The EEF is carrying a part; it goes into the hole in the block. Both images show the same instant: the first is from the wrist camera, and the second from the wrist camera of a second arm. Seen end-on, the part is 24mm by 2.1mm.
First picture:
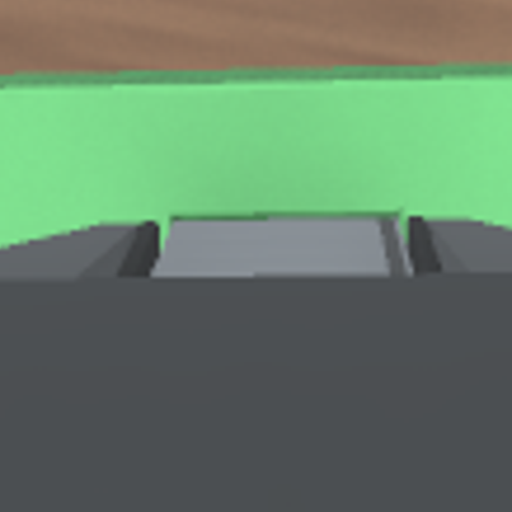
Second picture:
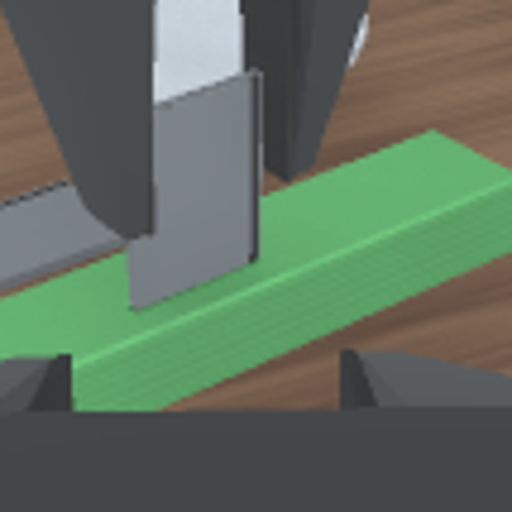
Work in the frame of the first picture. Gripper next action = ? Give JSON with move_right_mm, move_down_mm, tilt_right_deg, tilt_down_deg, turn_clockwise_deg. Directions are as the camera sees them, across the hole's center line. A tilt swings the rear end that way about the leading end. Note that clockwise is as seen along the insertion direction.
{"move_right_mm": 0.0, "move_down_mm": -0.1, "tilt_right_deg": 0, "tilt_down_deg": 0, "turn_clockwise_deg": 0}
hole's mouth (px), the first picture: (285, 226)
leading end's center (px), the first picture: (285, 228)
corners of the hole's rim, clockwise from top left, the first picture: (171, 216), (400, 213), (400, 237), (172, 240)
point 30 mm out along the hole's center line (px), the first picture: (280, 294)
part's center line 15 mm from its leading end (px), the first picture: (283, 259)
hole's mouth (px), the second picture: (195, 282)
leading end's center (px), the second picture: (196, 281)
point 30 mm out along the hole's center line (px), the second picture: (193, 106)
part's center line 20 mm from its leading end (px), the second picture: (194, 167)
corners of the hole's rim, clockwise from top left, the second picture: (126, 305), (252, 253), (262, 260), (136, 312)
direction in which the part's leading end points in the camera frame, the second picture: [0.04, 0.76, 0.64]
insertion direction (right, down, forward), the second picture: [0.04, 0.77, 0.64]
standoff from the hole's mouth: 0.2 mm
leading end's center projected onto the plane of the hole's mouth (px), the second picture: (196, 282)
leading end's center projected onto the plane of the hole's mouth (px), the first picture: (285, 228)
